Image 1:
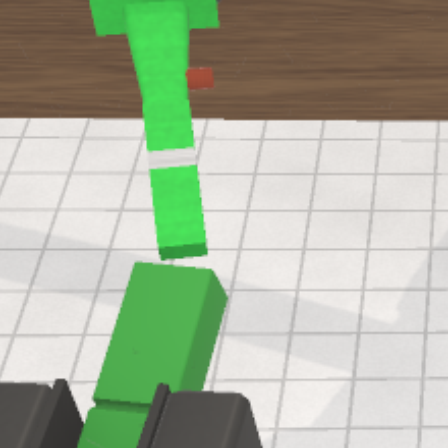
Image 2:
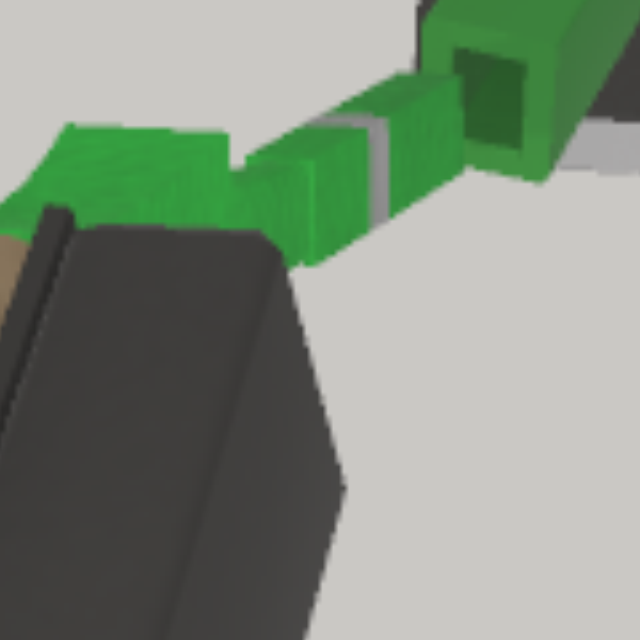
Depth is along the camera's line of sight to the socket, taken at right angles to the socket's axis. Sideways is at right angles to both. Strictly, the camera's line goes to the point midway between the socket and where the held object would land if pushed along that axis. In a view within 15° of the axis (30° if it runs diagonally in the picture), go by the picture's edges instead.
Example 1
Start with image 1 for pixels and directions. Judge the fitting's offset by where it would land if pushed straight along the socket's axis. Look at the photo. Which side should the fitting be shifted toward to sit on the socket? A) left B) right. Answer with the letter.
B
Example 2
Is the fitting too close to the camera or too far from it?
Too close
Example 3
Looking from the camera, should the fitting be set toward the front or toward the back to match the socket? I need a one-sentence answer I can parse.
It should be set toward the back.
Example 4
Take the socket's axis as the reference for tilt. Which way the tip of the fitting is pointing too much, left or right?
It points too much to the right.
